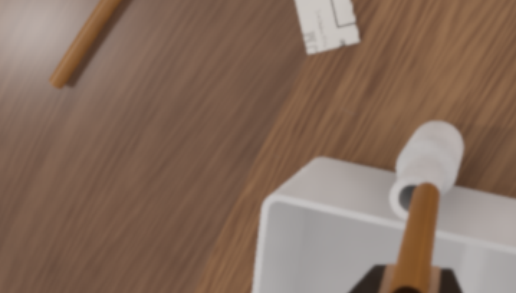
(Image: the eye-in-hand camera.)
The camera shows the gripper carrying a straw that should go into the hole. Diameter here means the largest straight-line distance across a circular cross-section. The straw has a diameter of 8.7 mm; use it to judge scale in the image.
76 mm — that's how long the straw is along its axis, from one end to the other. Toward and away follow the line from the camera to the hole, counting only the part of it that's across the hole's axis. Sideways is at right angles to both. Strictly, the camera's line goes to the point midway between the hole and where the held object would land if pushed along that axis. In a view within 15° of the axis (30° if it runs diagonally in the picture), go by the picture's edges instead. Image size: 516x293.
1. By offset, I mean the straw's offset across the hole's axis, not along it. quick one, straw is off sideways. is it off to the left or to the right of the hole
to the right
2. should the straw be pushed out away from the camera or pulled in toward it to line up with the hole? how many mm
pushed out away from the camera, 3.3 mm
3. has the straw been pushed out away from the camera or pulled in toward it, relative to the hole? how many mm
pulled in toward the camera, 3.3 mm
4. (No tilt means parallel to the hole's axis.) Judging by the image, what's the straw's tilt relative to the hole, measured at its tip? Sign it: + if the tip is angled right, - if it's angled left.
-4°
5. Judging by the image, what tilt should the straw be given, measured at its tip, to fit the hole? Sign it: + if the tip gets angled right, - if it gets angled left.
4°
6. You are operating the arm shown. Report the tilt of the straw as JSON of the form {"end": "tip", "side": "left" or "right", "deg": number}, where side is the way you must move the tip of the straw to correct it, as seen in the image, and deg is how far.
{"end": "tip", "side": "right", "deg": 4}
